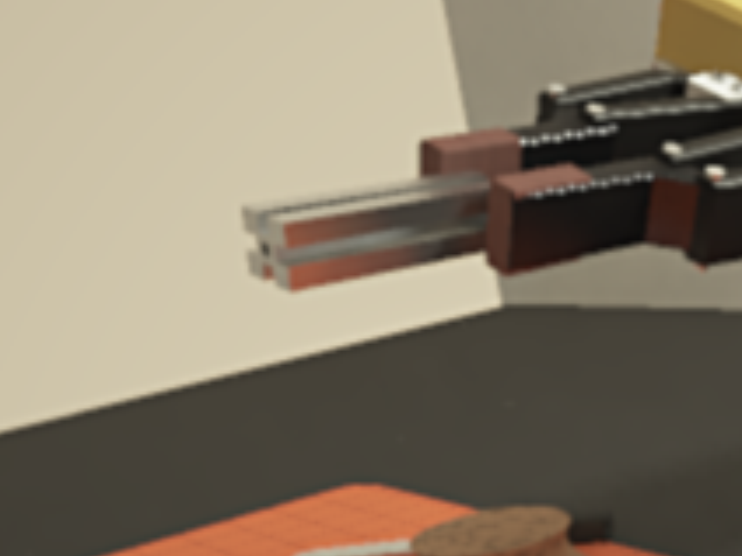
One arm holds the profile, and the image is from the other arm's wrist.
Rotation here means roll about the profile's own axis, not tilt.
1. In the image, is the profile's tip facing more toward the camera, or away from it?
Toward
